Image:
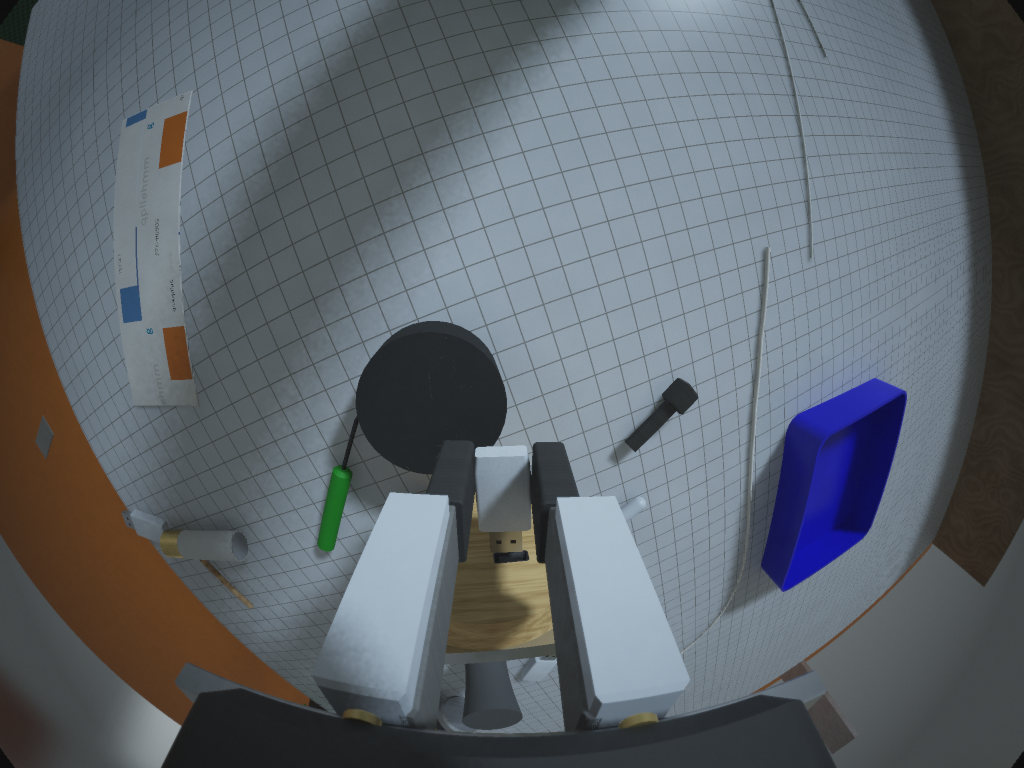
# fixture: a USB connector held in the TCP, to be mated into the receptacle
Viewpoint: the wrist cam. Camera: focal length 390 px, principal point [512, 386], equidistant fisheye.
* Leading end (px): [506, 548]
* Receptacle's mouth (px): [511, 556]
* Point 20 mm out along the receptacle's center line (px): [511, 517]
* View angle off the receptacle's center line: 46.2°
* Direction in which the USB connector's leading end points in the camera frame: [0.03, 0.94, 0.35]
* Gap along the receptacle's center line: 5.0 mm
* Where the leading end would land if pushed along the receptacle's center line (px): [506, 557]
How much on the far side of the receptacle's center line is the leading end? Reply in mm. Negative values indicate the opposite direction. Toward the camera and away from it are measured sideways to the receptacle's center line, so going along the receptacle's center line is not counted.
-0.6
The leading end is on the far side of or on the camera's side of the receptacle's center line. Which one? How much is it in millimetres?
0.6 mm to the camera's side
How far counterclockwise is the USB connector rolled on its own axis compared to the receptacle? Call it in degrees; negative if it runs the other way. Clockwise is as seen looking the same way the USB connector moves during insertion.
-7.0
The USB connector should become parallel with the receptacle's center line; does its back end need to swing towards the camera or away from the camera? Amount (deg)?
1.5° away
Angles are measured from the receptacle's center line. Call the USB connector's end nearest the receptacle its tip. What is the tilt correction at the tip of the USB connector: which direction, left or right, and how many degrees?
Left, 2.0°
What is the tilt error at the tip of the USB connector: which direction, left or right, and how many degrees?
Right, 2.0°
